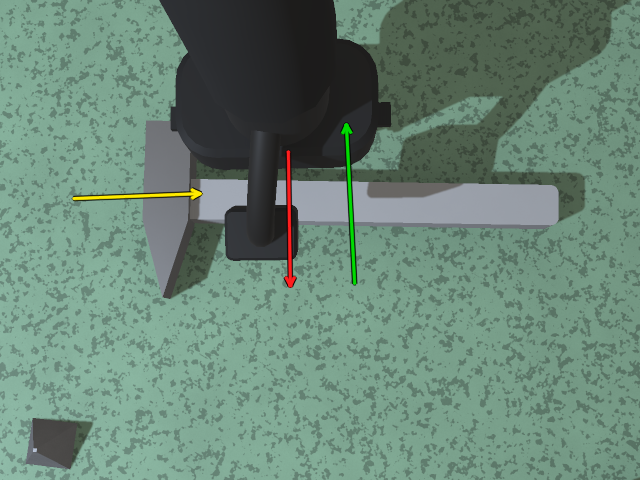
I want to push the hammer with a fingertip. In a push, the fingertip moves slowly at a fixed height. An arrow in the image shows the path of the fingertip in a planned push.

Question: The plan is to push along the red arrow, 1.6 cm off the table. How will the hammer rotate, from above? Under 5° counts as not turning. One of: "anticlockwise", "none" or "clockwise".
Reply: clockwise
